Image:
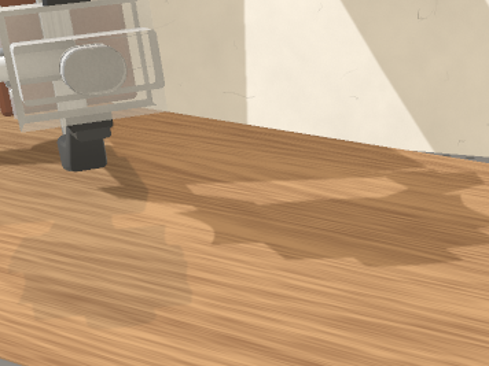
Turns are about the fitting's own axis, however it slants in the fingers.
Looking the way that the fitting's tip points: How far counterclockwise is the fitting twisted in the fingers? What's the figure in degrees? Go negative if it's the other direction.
0
